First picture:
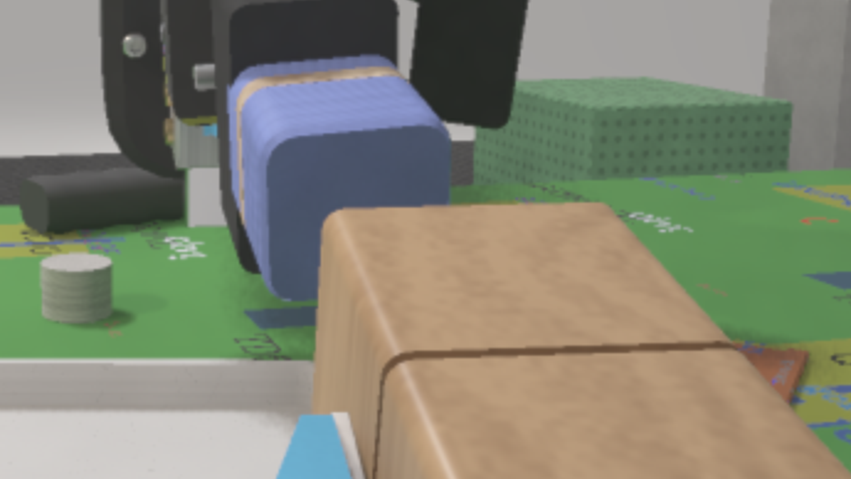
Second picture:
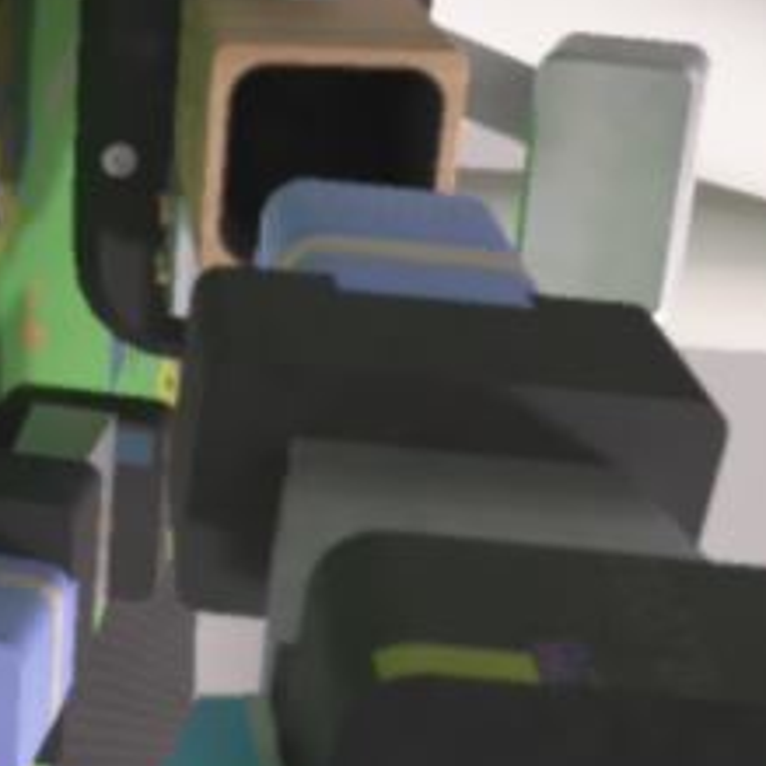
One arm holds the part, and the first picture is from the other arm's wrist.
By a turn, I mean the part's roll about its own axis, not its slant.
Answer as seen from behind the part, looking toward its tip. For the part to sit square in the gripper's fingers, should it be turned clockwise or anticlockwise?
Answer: Anticlockwise
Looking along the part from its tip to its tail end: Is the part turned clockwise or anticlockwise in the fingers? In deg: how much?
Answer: Anticlockwise, 4 deg
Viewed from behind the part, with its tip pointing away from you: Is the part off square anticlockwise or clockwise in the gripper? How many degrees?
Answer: Clockwise, 4 deg
